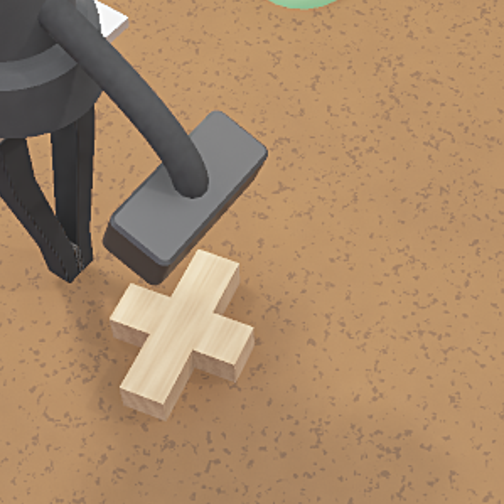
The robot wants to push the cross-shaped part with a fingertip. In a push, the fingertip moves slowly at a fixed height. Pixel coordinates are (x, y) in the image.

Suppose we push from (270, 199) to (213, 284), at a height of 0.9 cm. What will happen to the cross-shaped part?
It slides along with almost no turn.
